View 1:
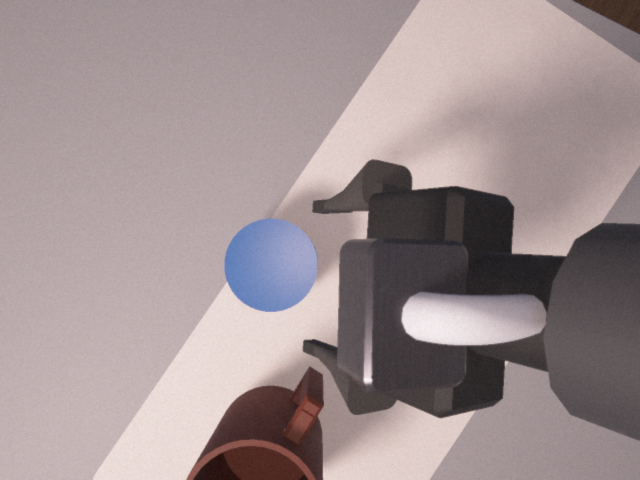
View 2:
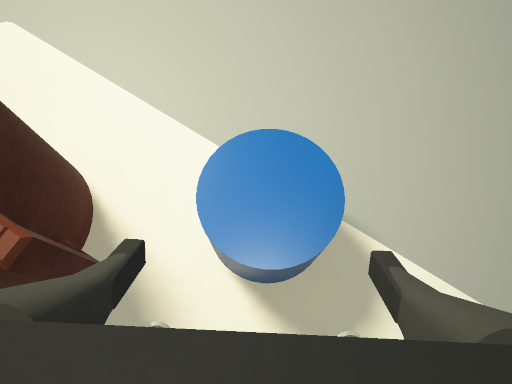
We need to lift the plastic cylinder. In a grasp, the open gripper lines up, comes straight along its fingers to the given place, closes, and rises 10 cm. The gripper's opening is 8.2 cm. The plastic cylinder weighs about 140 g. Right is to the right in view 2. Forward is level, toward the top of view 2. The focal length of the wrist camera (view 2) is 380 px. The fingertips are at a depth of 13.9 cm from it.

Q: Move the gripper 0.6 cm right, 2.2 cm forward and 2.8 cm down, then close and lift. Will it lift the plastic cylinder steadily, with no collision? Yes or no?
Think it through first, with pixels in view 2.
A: Open fingertips: [180, 215] and [359, 223]
Their height above the table: 3.6 cm
Way in: clear.
The fingers overlap it by 1.9 cm from their tips.
Width at the pads: 6.2 cm
Once gripped, the pads press on it about 5° from head-on.
Weight: about 140 g
Center of mass: [268, 211]
The pads can hold that.
Answer: Yes
